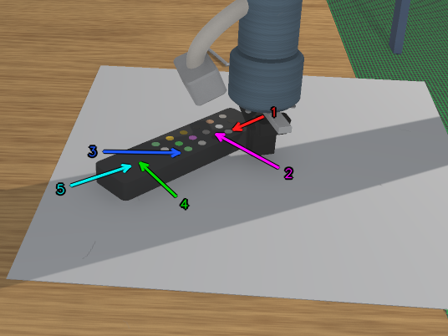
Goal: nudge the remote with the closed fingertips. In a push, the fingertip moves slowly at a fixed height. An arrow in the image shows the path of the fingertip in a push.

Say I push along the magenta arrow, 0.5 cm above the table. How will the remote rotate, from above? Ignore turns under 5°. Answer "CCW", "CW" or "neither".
CCW
